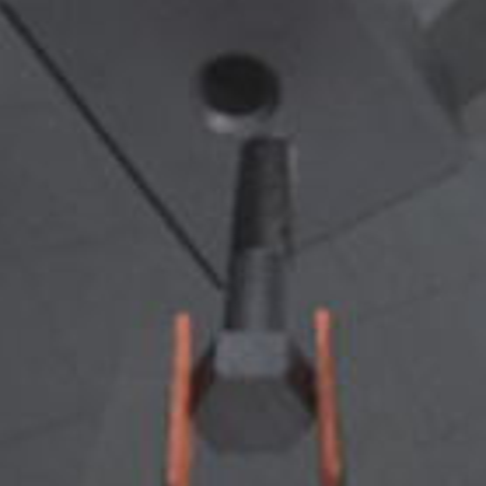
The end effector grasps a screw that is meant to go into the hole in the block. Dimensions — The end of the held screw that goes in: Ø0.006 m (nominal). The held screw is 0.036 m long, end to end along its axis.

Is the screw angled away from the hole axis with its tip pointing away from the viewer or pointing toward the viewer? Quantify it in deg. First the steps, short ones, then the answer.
Tip at x=267, y=154
30 mm back along its center line: x=254, y=362
If it were straight, that would be at x=273, y=356
The difference has a component of 6.0 px away from the viewer
At about 9.61 px/mm, that's 6.0 / 9.61 = 0.6 mm
Its tail end leans asin(0.6 / 30) = 1° that way, so its tip points toward the viewer
Answer: 1° toward
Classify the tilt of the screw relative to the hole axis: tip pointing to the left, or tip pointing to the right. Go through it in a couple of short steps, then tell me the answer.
Tip at x=267, y=154
30 mm back along its center line: x=254, y=362
If it were straight, that would be at x=273, y=356
The difference has a component of 18.4 px to the left
At about 12.36 px/mm, that's 18.4 / 12.36 = 1.5 mm
Its tail end leans asin(1.5 / 30) = 3° that way, so its tip points to the right
Answer: right
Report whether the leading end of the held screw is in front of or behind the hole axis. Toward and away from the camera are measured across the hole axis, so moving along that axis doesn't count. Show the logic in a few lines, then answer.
Tip at x=267, y=154, hole at x=235, y=93
Gap along the axis ≈ 8.9 mm
Pushed straight in, it lands at x=266, y=108
Its miss has a component of 15.2 px away from the viewer
Scale that way ≈ 8.18 px/mm
Offset = 15.2 / 8.18 = 1.9 mm
Answer: behind
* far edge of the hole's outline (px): x=236, y=123
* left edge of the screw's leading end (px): x=238, y=154
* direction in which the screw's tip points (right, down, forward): [-0.02, -0.46, 0.89]
